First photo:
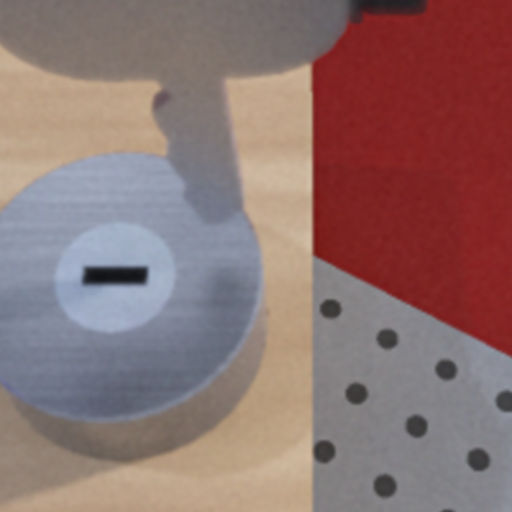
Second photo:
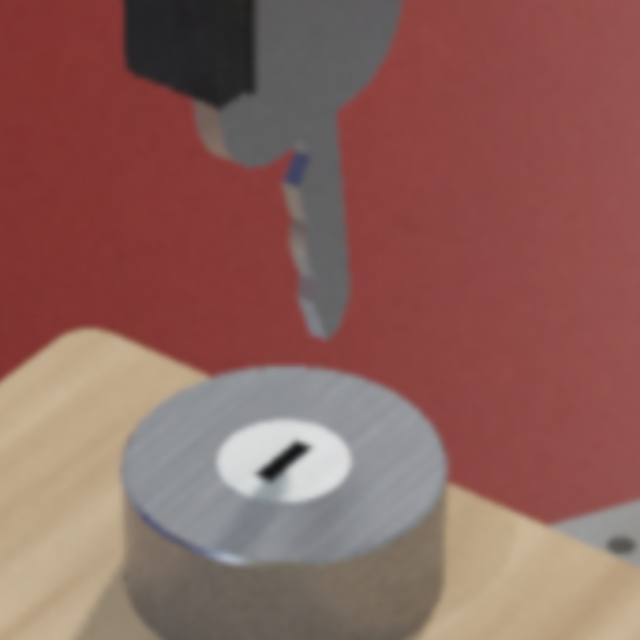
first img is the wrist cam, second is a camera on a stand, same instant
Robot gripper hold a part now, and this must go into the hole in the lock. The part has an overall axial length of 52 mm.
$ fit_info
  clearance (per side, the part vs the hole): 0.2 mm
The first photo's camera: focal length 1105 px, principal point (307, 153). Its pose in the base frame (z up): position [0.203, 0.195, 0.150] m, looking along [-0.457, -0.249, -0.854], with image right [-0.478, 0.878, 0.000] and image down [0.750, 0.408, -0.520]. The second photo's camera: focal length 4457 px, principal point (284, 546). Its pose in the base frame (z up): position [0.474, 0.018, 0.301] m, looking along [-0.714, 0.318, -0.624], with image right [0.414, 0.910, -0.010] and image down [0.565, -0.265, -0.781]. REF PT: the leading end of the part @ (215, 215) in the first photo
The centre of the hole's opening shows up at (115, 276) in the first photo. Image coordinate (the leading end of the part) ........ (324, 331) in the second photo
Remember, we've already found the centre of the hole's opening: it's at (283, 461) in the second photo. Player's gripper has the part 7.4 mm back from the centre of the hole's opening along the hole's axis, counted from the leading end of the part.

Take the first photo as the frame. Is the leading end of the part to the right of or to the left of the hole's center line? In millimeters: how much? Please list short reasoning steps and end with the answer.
Tip at (215, 215), hole at (115, 276)
Gap along the axis ≈ 7.4 mm
Pushed straight in, it lands at (220, 248)
Its miss has a component of 108.4 px to the right
Scale that way ≈ 9.63 px/mm
Offset = 108.4 / 9.63 = 11.3 mm
Final answer: right, 11.3 mm

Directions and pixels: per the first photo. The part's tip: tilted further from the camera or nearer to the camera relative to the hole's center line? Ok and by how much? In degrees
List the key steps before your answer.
If it were straight, the part would be seen about 29° from end-on
It's seen about 31° from end-on
Its top leans 31 - 29 = 2° further from the camera, so its tip points nearer to the camera
Final answer: nearer, 2 degrees

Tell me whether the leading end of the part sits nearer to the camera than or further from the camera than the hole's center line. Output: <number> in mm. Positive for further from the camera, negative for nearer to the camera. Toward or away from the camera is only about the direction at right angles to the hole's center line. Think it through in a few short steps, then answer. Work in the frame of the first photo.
The first photo: tip at (215, 215), hole at (115, 276)
The second photo: tip at (324, 331), hole at (283, 461)
Let g be the gap along the axis, d the offset away from the first photo's camera, and s the offset to the right in the first photo
s ≈ 11.3 mm
In the first photo it looks 2.3 mm out along the axis: 0.45 g + 0.89 d - 0.1 s = 2.3
In the second photo it looks 12.3 mm out along the axis: 0.79 g + 0.22 d + 0.57 s = 12.3
Solving: g = 7.4 mm, d = 0.1 mm
Final answer: +0.1

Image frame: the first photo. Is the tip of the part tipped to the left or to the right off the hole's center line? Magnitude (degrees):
right, 2 degrees
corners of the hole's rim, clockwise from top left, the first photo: (83, 266), (148, 266), (147, 285), (81, 285)
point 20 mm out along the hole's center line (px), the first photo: (81, 180)
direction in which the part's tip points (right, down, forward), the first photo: [0.05, 0.55, 0.83]
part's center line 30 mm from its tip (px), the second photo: (302, 67)
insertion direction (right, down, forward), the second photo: [0.01, 0.78, 0.62]
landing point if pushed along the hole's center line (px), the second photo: (324, 394)

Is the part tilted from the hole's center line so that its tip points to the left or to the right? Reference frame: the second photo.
right

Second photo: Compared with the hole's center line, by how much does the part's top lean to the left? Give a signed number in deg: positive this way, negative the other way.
+4
